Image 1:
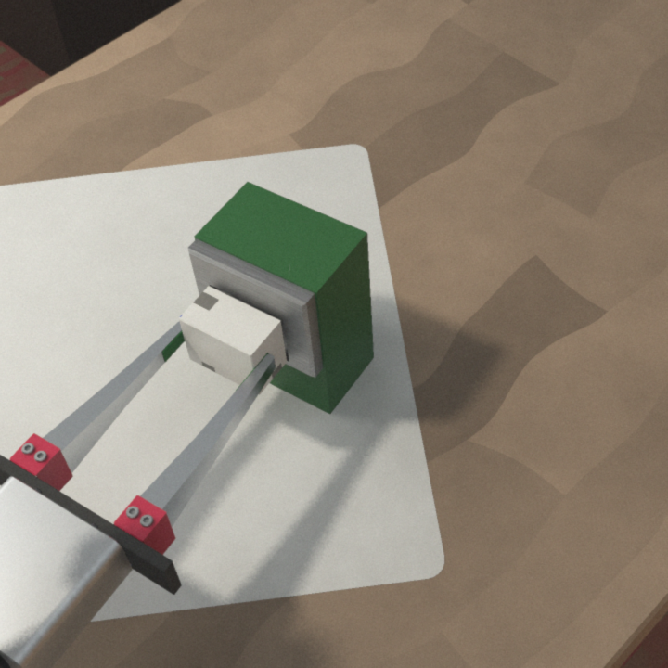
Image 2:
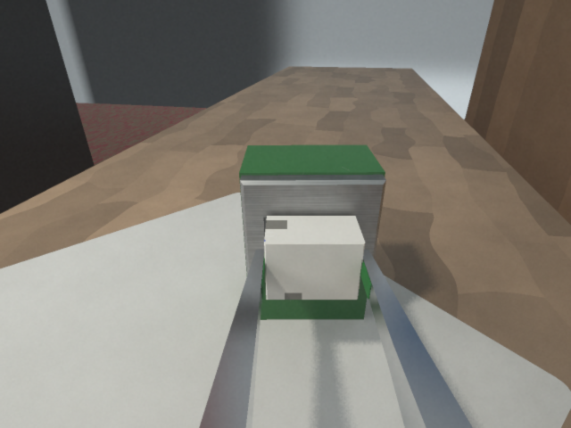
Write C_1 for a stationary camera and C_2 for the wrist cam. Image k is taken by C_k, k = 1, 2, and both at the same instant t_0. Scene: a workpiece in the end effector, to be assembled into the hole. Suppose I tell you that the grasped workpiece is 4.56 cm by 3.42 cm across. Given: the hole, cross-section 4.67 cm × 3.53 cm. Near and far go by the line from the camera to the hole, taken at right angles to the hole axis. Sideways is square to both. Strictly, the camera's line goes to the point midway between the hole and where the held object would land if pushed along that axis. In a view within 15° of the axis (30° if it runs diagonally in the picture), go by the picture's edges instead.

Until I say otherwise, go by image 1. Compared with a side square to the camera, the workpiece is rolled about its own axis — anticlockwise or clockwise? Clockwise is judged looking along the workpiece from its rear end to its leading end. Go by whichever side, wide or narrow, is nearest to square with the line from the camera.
Anticlockwise
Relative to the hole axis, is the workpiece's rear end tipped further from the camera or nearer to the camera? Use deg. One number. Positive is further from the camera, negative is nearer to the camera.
0.0
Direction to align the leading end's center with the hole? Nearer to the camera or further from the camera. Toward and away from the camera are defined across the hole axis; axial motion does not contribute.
Further
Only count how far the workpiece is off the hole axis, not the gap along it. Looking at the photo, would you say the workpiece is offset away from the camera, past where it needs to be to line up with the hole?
No
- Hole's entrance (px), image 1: (249, 323)
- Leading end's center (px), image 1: (248, 323)
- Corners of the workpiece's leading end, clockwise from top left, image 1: (210, 286), (280, 320), (286, 360), (219, 326)
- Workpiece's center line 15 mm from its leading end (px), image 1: (231, 343)
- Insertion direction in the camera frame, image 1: [0.55, -0.67, 0.50]
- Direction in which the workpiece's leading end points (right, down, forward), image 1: [0.55, -0.67, 0.50]
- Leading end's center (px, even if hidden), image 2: (309, 242)
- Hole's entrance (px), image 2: (307, 245)
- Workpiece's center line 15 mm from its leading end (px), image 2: (311, 259)
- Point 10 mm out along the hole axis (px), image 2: (308, 255)
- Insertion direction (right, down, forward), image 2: [0.00, -0.48, 0.88]
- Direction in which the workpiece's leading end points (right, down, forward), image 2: [0.00, -0.48, 0.88]
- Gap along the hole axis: 2.0 mm
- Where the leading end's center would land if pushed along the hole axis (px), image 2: (309, 240)
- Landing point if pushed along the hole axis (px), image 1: (250, 321)
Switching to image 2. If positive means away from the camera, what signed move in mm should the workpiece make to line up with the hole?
+2.6 mm
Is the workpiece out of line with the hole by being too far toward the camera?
Yes
